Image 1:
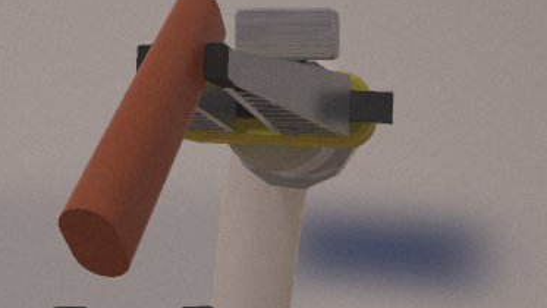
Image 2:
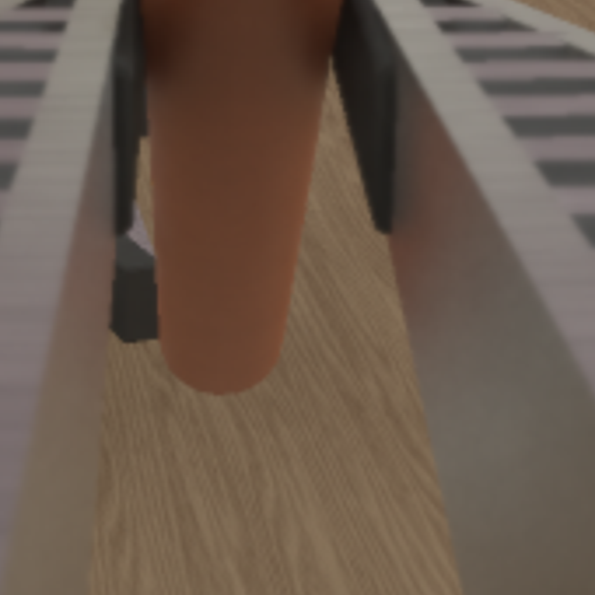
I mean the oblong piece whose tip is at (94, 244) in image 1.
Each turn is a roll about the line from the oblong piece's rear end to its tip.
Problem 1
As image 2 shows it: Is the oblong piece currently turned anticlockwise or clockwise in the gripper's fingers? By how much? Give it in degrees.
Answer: Clockwise, 5 deg
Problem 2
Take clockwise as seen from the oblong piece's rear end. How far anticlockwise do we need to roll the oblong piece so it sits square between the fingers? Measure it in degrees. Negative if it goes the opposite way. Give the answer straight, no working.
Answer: 5
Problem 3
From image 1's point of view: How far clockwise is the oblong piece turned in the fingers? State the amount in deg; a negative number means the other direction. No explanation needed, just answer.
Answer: -5
